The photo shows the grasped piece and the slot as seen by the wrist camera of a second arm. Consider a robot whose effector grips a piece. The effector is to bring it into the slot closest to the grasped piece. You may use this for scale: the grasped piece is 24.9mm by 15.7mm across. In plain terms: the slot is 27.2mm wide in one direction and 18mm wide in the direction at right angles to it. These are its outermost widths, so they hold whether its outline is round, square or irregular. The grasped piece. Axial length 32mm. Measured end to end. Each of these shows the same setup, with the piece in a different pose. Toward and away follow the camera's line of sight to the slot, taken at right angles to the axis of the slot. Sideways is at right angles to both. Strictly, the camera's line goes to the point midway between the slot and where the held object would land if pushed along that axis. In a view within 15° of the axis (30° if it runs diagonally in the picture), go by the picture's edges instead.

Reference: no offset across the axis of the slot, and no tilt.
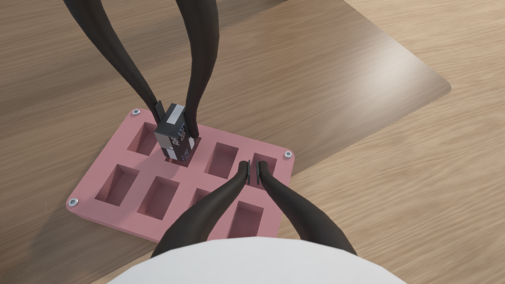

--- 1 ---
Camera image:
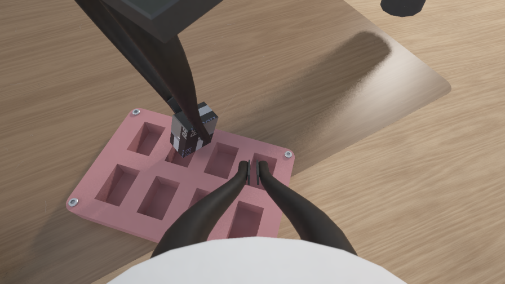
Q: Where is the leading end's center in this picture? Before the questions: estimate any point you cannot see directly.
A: (190, 142)

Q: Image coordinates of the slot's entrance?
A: (183, 148)

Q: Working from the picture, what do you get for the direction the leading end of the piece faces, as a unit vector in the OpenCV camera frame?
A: [-0.30, 0.56, 0.77]

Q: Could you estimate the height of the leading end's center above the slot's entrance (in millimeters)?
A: 5.9 mm
